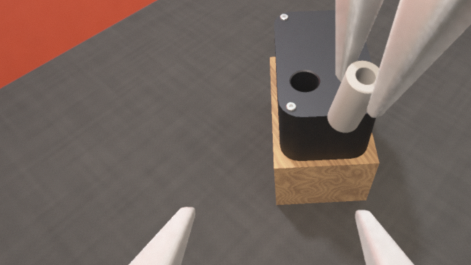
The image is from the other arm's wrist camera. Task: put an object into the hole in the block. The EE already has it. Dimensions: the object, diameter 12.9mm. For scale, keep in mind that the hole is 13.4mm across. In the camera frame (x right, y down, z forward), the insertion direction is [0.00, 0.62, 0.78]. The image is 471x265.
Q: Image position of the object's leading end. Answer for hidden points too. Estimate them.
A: (343, 117)
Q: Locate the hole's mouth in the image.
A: (304, 80)
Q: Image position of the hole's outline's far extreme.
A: (306, 70)
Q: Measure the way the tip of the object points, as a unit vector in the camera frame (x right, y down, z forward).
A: [-0.12, 0.47, 0.88]
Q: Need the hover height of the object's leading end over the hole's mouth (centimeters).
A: 0.97 cm
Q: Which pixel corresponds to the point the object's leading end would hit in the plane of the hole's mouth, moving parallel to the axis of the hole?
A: (340, 132)
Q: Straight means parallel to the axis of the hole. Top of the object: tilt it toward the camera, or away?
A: Away
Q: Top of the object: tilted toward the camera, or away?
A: Toward
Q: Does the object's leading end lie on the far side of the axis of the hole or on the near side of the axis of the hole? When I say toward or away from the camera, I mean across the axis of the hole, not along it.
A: near side
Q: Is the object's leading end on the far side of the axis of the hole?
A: no
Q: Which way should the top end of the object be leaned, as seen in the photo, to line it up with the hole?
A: Left
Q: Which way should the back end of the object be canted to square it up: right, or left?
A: It should be canted left.
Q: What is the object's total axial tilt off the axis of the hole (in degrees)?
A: 12°
